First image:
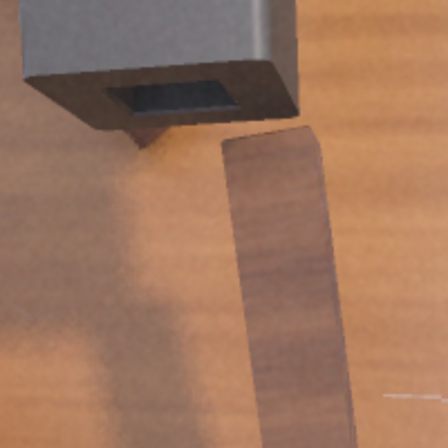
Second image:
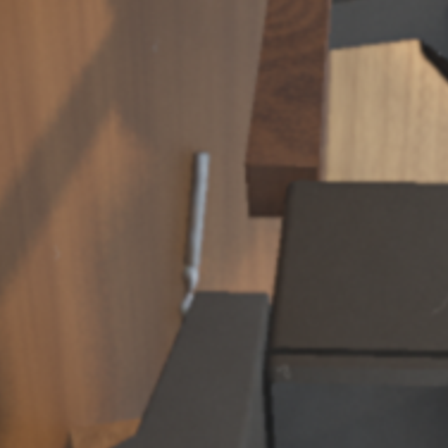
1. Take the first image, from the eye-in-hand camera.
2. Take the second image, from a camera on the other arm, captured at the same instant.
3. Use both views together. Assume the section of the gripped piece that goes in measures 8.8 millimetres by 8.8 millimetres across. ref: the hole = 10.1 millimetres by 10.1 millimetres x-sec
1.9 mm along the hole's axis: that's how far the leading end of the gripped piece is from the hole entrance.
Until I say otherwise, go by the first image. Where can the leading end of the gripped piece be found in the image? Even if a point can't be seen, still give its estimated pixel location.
[271, 140]

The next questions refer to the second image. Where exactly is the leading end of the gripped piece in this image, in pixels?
[282, 192]

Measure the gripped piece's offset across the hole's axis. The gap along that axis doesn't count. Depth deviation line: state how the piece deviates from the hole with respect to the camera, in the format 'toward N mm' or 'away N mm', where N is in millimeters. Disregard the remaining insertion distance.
toward 7 mm

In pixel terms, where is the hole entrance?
[373, 251]

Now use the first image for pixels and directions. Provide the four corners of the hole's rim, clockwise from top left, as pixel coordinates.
[102, 89], [216, 80], [237, 108], [134, 115]

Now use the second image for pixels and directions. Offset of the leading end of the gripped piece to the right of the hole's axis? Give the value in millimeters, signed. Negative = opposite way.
-12

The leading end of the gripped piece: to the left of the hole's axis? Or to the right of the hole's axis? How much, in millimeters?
Left, 12 mm

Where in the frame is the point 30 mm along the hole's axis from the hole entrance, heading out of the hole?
[374, 122]

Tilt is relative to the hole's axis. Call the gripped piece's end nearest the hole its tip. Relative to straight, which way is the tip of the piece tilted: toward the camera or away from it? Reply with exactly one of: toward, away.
away

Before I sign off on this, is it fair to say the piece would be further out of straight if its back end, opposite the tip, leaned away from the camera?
No

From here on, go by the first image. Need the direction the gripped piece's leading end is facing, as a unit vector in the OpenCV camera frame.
[-0.13, -0.98, -0.12]

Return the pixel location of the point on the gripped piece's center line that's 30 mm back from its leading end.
[310, 435]

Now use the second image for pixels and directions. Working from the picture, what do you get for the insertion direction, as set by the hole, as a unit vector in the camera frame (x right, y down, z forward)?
[-0.05, 0.53, -0.84]

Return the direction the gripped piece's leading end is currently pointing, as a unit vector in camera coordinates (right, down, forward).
[-0.04, 0.61, -0.79]

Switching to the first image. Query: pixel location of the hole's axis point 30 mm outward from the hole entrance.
[188, 429]

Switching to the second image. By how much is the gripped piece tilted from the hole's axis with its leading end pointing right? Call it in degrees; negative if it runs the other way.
1

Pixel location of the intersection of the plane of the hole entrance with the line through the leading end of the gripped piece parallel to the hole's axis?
[281, 201]

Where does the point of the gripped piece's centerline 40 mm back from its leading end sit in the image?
[299, 17]

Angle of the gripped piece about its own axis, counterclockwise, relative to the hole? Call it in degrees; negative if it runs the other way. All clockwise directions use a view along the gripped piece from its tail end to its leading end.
1

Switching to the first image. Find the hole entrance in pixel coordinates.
[173, 99]

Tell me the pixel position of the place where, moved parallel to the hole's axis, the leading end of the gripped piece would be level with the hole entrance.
[271, 121]

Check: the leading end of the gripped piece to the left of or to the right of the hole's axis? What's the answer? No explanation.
Right

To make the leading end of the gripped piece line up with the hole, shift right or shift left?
Left
